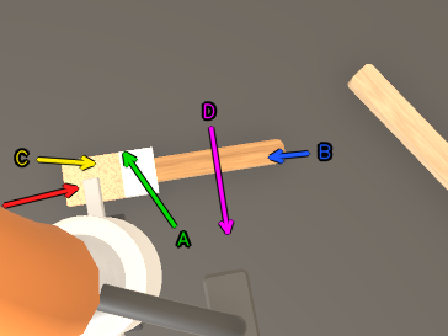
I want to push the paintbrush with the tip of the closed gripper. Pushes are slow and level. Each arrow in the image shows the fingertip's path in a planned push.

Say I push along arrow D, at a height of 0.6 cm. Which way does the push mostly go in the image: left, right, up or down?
down

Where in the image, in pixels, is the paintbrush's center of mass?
[159, 169]

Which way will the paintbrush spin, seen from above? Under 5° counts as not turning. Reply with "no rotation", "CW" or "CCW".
CW
